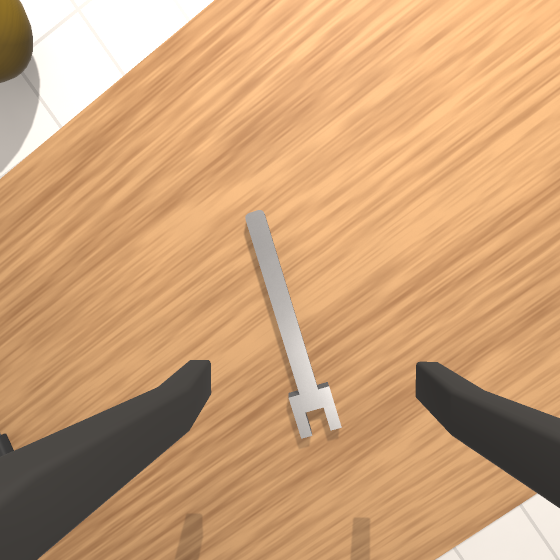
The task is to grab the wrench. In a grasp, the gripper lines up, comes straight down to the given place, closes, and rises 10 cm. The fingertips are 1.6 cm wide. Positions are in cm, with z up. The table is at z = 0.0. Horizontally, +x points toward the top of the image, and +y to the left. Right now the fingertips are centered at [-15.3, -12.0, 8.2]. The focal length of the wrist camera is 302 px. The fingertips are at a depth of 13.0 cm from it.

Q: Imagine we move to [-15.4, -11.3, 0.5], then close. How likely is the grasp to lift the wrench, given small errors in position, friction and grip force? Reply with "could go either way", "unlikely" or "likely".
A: could go either way
